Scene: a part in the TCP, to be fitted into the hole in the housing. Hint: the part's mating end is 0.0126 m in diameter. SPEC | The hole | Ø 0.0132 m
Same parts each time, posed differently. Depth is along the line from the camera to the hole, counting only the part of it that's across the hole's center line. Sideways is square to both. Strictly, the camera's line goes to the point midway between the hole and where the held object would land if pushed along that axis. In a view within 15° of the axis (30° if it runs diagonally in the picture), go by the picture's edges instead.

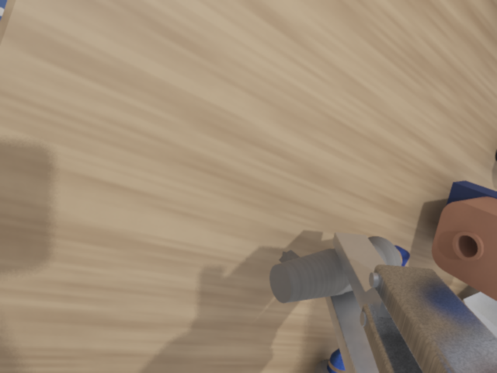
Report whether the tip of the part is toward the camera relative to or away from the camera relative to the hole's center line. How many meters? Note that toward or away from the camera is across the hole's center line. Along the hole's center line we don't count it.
Away, 0.0034 m
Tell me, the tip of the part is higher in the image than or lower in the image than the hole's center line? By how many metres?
Higher, 0.0040 m
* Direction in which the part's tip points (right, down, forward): [0.87, -0.06, 0.50]
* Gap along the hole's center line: 0.0473 m

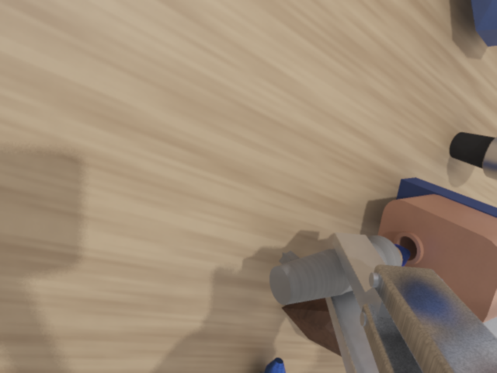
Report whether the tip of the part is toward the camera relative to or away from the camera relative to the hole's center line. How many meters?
Away, 0.0009 m
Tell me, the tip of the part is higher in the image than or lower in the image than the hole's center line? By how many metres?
Lower, 0.0024 m
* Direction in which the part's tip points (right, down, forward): [0.87, -0.09, 0.49]
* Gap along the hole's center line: 0.0004 m

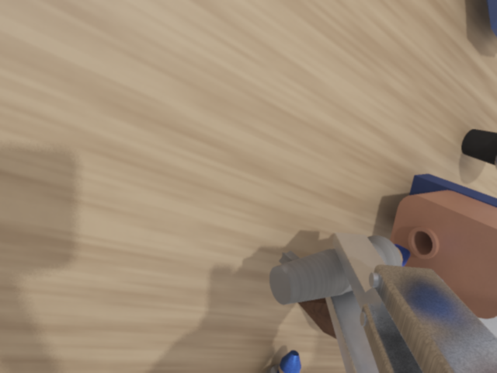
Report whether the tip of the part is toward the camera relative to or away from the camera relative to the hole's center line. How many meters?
Away, 0.0029 m
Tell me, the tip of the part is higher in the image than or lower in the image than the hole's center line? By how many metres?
Lower, 0.0033 m
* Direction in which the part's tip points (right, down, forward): [0.87, -0.09, 0.49]
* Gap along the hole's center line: 0.0108 m

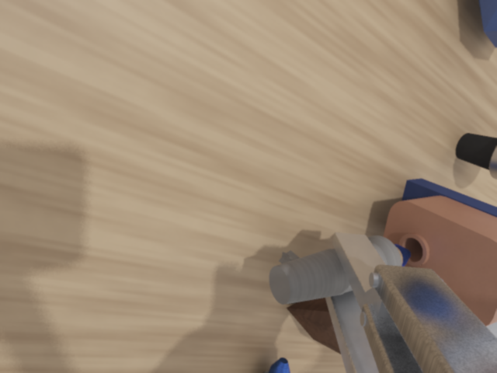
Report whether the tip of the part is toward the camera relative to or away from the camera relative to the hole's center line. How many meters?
Away, 0.0018 m
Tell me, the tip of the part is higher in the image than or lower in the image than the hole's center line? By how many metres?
Lower, 0.0012 m
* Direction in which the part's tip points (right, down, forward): [0.87, -0.08, 0.48]
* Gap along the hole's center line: 0.0029 m

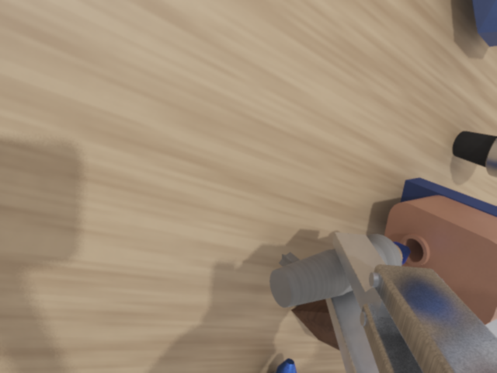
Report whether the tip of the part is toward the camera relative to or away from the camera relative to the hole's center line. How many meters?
Toward, 0.0016 m
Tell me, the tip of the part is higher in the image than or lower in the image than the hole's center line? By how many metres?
Higher, 0.0009 m
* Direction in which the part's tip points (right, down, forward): [0.87, -0.12, 0.49]
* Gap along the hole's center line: 0.0067 m

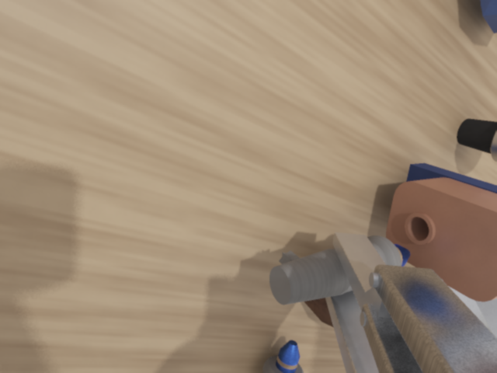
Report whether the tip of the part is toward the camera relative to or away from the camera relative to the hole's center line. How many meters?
Away, 0.0044 m
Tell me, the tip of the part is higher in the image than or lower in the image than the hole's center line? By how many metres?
Lower, 0.0111 m
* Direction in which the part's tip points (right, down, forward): [0.87, -0.09, 0.49]
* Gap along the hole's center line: 0.0098 m

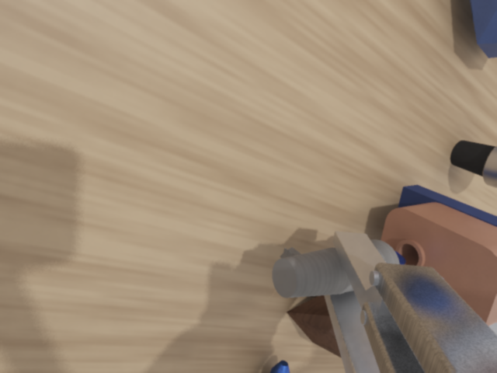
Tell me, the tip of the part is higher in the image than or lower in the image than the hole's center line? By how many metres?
Lower, 0.0017 m
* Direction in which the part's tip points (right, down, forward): [0.83, 0.02, 0.55]
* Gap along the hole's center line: 0.0065 m

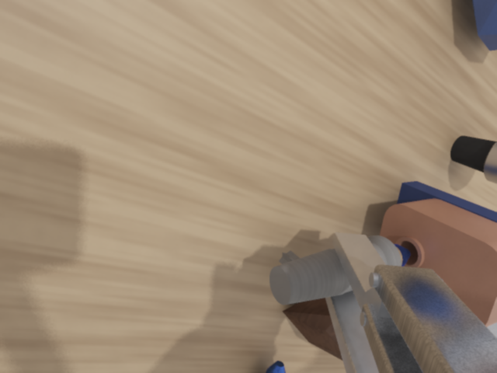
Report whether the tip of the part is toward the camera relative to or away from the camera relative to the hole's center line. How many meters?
0.0000 m
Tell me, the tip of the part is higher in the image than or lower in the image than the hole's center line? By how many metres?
0.0000 m
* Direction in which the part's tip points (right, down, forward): [0.87, -0.09, 0.49]
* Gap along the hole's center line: 0.0009 m
